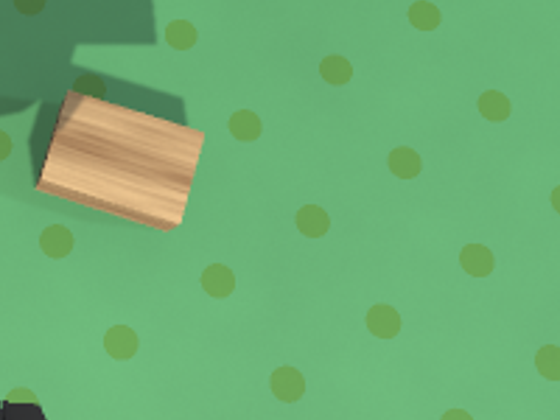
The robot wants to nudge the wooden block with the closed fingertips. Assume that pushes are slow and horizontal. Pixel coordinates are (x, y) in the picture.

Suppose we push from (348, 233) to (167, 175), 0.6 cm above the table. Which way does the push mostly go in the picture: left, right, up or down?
left

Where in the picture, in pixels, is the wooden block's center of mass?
(118, 161)

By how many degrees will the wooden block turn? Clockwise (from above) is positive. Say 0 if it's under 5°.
0
